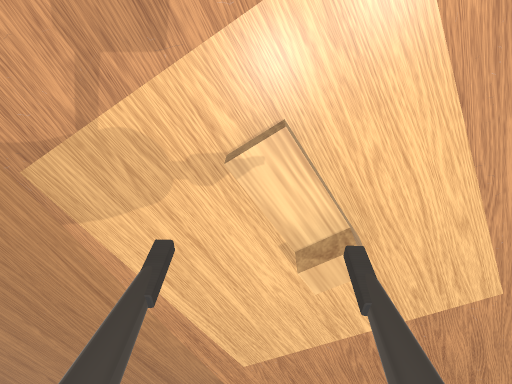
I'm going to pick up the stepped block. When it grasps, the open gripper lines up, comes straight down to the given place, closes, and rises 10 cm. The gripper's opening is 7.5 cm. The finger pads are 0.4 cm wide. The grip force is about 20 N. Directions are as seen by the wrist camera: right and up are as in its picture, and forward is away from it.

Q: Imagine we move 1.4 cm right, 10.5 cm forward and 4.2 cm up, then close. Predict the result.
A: The fingers miss it, and close on air.

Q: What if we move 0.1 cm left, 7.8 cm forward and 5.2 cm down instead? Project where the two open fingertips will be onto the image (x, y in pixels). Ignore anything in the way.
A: (203, 298) and (308, 302)

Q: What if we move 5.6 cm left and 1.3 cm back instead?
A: (24, 251) and (211, 257)

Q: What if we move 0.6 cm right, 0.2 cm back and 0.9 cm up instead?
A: (187, 225) and (359, 230)

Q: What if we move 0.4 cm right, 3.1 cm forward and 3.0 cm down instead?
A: (197, 290) and (334, 295)
